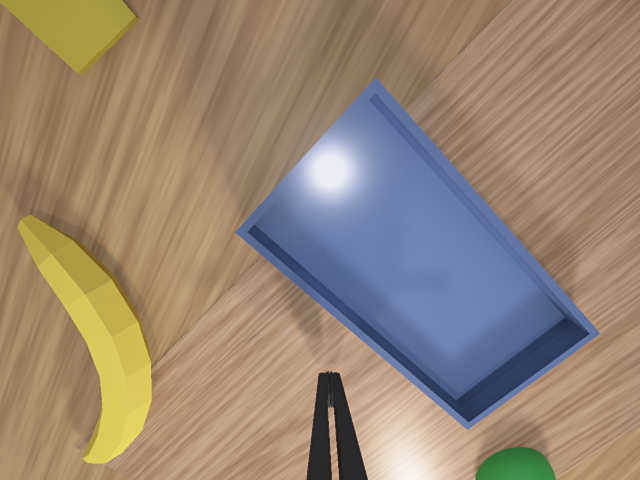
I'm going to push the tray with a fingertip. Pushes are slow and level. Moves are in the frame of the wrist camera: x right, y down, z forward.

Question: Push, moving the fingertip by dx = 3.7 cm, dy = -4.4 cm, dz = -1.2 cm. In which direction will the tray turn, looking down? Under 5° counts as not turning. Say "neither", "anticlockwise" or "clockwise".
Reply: neither
